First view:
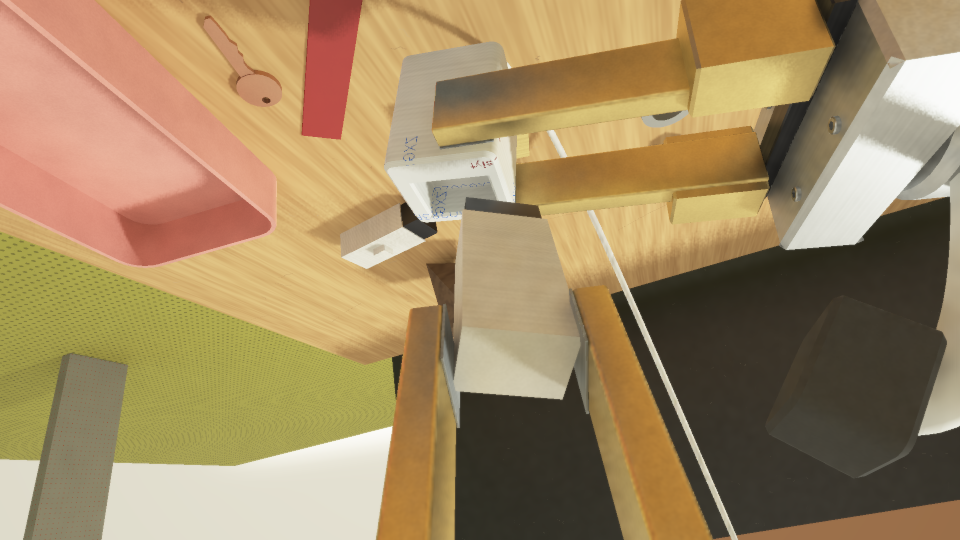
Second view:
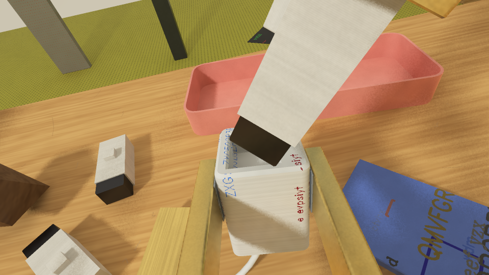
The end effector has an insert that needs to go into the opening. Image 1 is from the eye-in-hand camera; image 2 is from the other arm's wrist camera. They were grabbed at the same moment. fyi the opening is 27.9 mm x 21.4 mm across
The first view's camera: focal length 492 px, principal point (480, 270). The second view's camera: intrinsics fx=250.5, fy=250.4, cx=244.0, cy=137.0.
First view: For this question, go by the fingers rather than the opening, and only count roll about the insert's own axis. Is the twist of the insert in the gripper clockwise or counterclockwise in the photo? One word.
clockwise
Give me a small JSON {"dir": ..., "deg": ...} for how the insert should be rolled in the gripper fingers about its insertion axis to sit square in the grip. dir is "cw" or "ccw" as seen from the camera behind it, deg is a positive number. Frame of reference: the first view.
{"dir": "ccw", "deg": 15.5}
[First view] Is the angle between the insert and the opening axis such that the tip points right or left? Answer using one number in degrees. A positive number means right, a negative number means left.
-3.2
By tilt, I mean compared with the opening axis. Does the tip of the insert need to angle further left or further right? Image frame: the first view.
Further right
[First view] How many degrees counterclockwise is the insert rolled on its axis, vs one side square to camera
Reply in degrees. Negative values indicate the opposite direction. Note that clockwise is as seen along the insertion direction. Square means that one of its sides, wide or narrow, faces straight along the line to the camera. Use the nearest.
-15.5
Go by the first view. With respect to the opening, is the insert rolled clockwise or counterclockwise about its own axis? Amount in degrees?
clockwise, 21.7°
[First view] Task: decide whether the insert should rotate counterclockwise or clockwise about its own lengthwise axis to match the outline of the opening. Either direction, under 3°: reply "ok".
counterclockwise
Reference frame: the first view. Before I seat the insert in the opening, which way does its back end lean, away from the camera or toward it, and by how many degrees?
Toward the camera, by 31.1 degrees.
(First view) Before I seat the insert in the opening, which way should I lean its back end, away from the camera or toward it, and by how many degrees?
Away from the camera, by 31.1 degrees.
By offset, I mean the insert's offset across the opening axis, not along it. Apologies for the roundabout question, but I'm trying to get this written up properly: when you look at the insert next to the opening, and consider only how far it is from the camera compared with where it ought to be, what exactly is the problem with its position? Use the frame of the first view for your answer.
It's too close to the camera
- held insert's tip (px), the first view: (497, 223)
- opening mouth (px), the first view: (457, 197)
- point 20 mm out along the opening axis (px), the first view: (453, 244)
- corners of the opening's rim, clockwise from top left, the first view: (412, 184), (487, 177), (499, 210), (431, 216)
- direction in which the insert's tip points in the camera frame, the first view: [-0.03, -0.55, 0.83]
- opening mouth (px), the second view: (251, 146)
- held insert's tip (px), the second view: (262, 135)
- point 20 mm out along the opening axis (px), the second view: (246, 107)
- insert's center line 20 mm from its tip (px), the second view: (287, 92)
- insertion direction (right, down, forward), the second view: [0.13, 0.85, 0.51]
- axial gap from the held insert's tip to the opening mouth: 16 mm
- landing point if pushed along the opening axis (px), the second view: (265, 168)
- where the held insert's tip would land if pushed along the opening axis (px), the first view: (499, 185)
